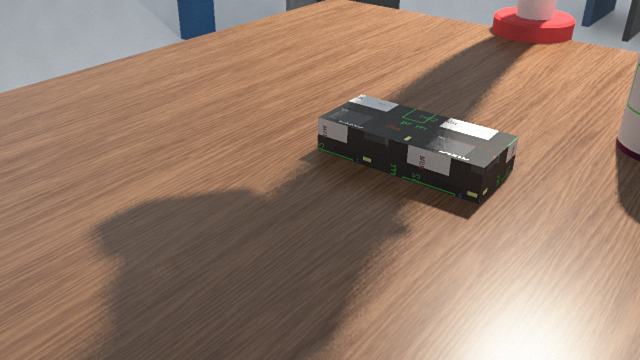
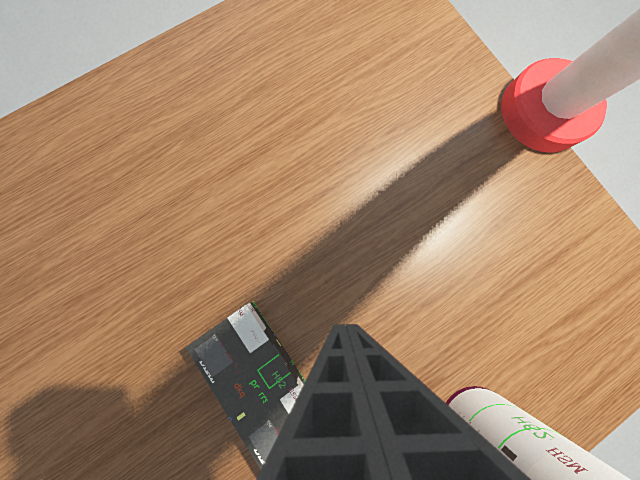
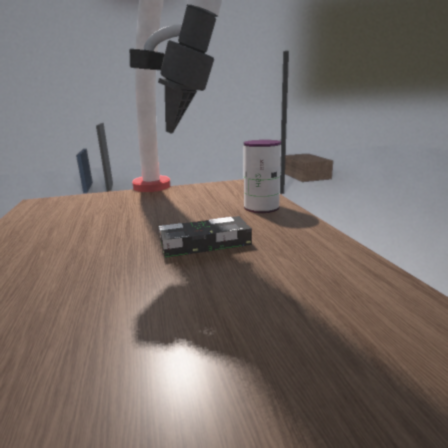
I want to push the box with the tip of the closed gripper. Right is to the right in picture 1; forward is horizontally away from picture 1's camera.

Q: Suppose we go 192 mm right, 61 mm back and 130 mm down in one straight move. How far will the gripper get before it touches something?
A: About 127 mm
